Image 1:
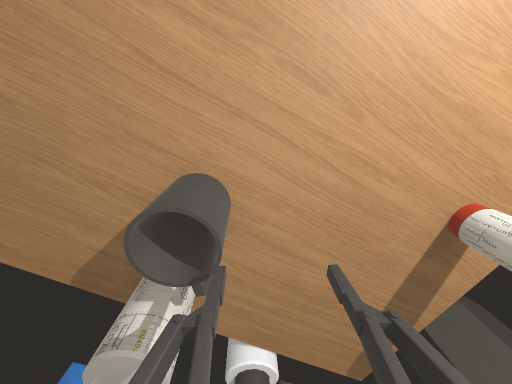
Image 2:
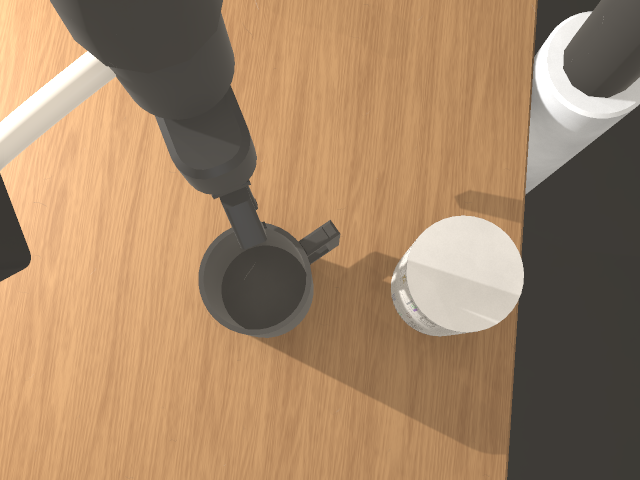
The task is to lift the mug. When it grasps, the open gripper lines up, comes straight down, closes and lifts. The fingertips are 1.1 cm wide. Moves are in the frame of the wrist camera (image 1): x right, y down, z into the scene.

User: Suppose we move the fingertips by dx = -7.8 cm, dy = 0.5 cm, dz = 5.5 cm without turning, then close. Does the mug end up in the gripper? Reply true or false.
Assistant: true

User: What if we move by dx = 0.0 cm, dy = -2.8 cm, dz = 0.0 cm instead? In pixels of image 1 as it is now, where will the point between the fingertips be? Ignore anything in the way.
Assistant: [277, 234]

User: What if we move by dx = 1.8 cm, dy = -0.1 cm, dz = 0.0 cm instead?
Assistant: [300, 270]

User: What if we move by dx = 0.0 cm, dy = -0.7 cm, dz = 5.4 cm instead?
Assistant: [271, 244]

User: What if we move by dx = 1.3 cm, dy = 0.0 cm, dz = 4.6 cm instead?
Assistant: [285, 252]
